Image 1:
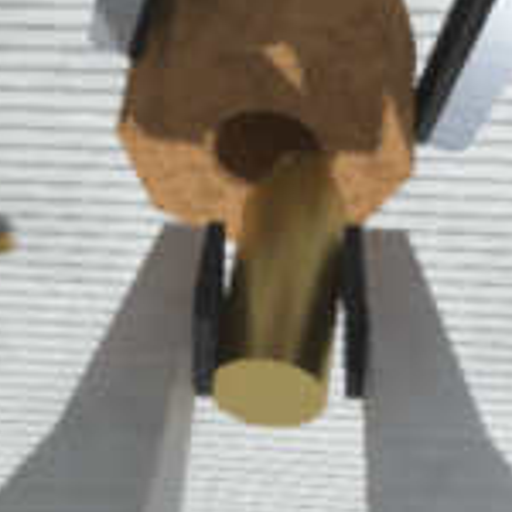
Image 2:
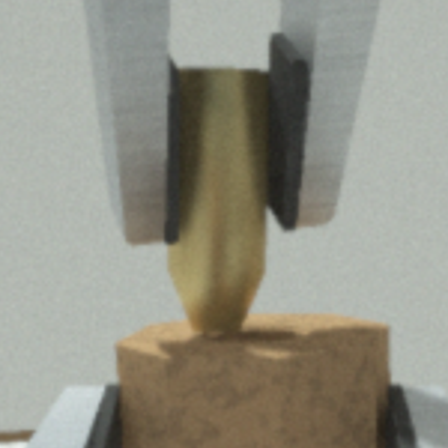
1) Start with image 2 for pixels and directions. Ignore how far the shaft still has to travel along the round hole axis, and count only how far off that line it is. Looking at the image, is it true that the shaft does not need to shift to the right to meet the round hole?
No

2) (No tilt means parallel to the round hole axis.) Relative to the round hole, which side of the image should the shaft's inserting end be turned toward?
Right
